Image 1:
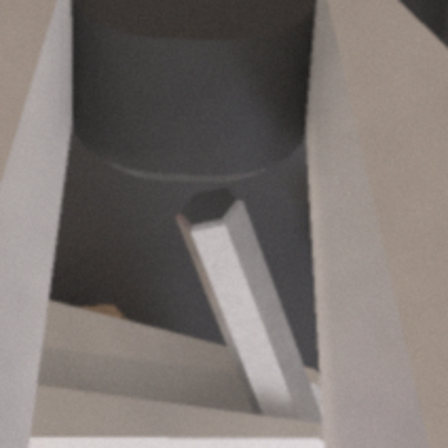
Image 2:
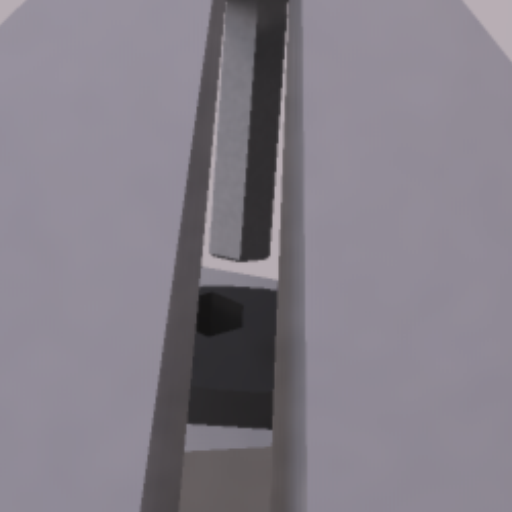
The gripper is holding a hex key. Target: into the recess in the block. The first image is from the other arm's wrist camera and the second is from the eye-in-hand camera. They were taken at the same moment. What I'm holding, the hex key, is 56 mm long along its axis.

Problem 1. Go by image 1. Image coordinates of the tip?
(208, 206)
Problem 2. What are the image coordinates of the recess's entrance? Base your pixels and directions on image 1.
(223, 150)
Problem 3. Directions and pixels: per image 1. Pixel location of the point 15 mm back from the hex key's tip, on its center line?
(252, 322)
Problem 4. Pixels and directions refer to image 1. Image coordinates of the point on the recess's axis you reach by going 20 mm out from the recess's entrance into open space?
(215, 319)
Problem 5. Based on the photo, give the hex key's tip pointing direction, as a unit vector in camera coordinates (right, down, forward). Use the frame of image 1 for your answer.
[-0.31, -0.78, -0.55]
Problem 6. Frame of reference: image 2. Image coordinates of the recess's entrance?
(210, 314)
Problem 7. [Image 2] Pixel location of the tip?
(238, 254)
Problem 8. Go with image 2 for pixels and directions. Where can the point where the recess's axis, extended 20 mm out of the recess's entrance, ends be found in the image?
(220, 140)
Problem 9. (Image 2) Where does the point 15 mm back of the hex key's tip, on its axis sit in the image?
(249, 100)
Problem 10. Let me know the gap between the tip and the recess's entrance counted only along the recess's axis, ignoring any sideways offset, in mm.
8
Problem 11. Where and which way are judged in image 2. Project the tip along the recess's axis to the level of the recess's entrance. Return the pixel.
(234, 322)
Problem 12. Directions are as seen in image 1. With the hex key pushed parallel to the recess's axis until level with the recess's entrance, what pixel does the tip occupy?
(211, 134)
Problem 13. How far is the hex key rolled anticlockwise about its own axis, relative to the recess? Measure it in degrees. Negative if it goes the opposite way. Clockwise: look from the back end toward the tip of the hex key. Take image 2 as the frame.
+2
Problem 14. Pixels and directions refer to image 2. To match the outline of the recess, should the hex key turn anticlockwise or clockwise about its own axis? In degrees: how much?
2° clockwise
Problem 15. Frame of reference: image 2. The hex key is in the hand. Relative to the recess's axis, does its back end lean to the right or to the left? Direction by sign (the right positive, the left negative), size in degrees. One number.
0
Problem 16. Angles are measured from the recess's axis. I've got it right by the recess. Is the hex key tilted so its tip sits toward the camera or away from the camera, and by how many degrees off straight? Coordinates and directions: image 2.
Tip toward the camera, 19°
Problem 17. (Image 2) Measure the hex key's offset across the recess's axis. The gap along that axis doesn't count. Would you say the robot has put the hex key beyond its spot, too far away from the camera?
No
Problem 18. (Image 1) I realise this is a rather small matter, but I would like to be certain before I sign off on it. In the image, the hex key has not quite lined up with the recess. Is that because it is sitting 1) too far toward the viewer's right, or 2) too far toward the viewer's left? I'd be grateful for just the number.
2
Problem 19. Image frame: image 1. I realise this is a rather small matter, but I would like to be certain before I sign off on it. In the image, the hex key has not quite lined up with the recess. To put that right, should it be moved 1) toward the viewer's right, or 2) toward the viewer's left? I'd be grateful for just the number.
1
